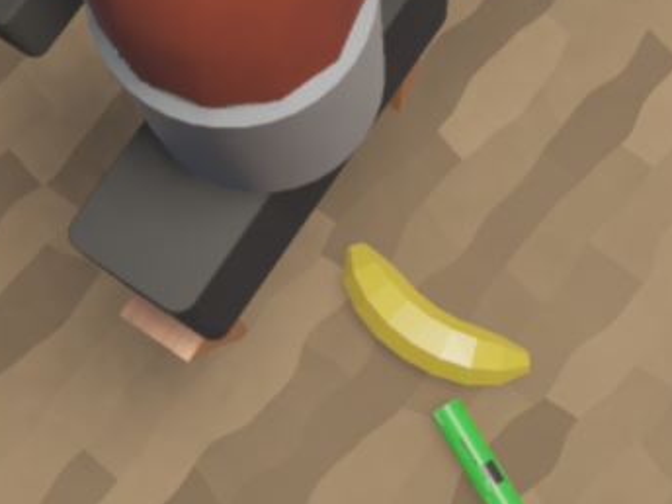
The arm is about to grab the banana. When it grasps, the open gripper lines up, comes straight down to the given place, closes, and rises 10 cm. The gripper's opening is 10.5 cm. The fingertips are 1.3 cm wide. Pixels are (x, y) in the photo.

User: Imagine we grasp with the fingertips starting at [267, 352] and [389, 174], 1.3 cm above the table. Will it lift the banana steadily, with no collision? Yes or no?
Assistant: No
